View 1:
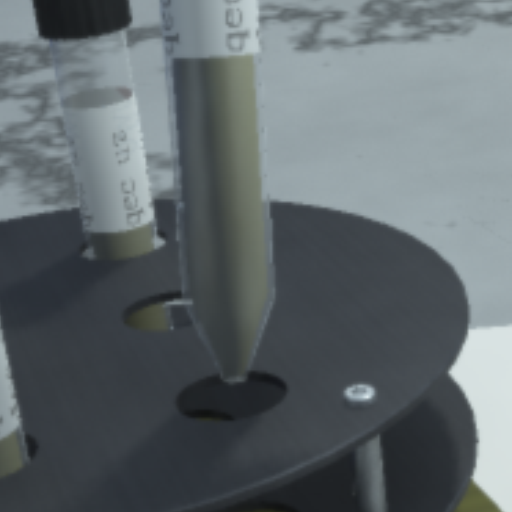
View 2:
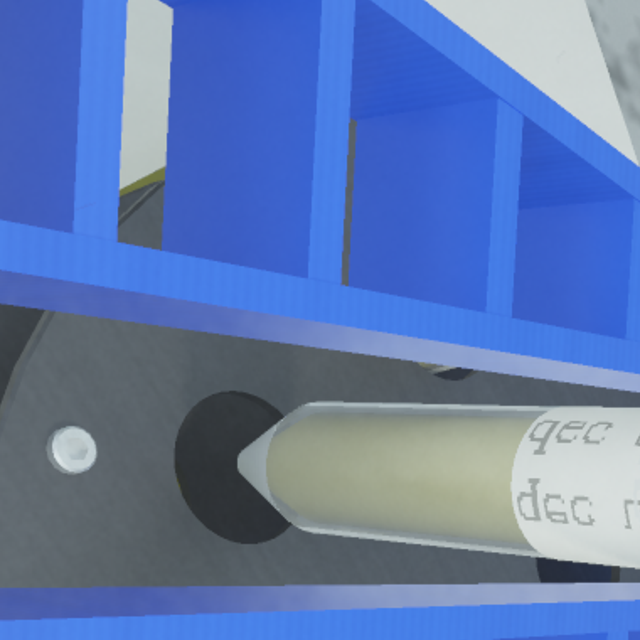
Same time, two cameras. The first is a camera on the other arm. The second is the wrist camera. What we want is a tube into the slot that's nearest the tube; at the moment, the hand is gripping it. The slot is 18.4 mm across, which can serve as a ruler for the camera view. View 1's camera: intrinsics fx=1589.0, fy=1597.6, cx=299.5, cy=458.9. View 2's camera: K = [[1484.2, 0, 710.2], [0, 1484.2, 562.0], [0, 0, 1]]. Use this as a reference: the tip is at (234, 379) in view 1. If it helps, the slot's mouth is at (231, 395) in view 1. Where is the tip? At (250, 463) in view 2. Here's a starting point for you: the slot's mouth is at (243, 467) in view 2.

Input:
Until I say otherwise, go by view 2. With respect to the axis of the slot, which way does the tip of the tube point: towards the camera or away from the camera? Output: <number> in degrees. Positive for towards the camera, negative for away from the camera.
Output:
-3

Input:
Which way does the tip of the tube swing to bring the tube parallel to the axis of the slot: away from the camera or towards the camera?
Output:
towards

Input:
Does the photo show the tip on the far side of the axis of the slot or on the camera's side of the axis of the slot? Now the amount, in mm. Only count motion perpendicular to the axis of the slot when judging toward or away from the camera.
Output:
camera's side, 1 mm

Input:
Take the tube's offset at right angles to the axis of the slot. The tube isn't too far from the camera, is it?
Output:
No, it isn't.

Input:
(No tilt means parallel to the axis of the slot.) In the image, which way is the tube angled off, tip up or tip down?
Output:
Tip up

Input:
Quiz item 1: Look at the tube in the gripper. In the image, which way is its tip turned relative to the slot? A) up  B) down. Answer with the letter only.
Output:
A

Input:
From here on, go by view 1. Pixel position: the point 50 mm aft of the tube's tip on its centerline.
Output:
(212, 58)

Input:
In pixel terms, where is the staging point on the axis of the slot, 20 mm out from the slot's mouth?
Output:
(214, 279)

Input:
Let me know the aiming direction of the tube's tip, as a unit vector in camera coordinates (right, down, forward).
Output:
[0.06, 0.95, 0.29]

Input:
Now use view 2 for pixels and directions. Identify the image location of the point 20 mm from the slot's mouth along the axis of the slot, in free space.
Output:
(351, 439)

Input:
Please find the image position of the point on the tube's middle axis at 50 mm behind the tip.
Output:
(562, 483)

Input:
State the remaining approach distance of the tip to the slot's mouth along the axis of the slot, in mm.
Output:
3 mm

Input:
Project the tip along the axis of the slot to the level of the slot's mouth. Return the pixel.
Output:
(236, 466)

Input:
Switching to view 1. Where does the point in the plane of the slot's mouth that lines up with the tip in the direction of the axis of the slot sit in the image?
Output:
(237, 395)

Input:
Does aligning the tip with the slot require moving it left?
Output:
yes

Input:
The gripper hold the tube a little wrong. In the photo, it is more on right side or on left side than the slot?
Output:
Right side
